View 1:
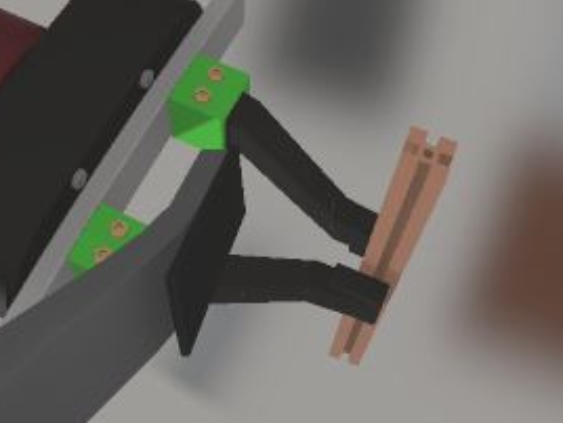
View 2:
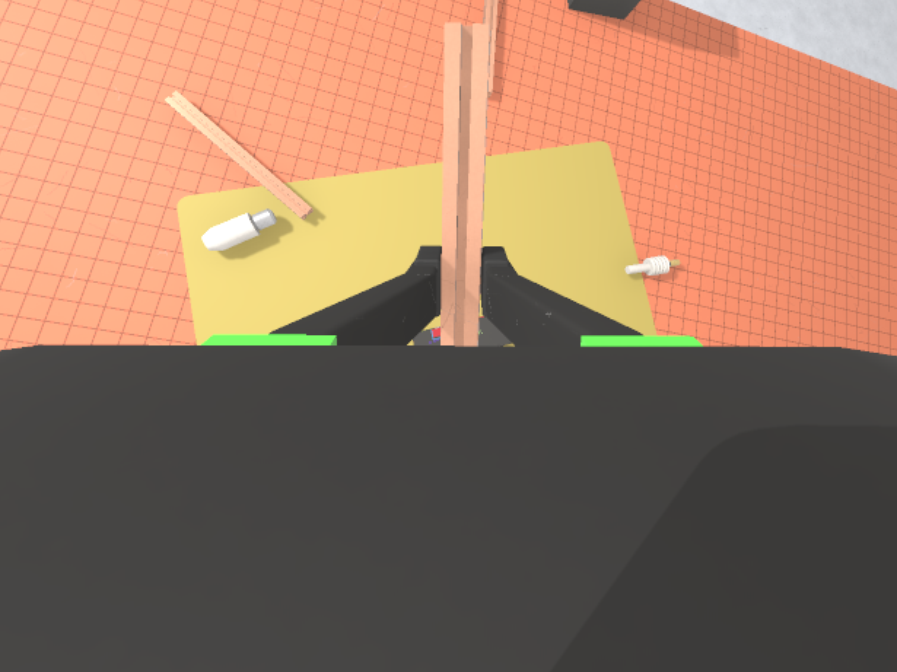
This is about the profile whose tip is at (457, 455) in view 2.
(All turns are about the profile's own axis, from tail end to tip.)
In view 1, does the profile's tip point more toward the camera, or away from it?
toward

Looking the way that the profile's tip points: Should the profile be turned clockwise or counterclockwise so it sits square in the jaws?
counterclockwise

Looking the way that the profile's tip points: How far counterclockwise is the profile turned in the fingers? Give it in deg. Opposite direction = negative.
-4
